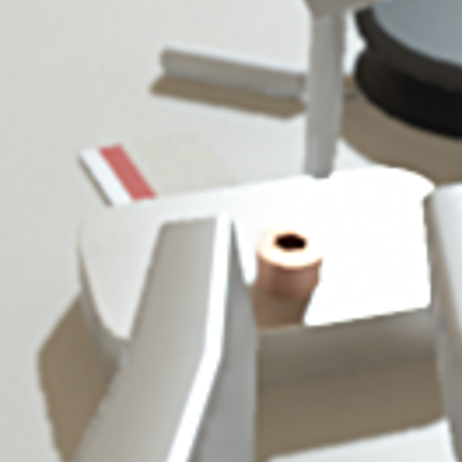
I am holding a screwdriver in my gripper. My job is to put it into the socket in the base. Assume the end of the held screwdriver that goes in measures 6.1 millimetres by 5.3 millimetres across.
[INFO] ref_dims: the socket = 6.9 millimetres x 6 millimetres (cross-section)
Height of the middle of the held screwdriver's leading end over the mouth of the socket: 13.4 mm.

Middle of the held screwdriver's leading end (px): (319, 174)
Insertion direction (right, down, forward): [-0.07, 0.78, 0.63]
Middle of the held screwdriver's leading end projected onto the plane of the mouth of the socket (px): (314, 235)
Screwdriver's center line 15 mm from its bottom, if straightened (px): (325, 101)

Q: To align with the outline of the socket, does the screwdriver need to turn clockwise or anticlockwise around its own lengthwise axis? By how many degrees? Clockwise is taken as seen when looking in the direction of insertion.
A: Unclear from this view: probably between 32° clockwise and 9° anticlockwise. I'd look again from closer, or from another side.

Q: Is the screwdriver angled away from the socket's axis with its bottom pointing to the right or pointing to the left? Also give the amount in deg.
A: 1° right
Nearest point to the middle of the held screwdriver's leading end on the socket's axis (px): (294, 181)
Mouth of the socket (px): (290, 242)

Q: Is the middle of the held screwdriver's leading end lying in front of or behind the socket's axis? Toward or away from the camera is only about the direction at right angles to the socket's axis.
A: Behind

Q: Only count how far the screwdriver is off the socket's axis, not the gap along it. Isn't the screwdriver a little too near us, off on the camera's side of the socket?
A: No
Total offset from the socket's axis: 5.0 mm
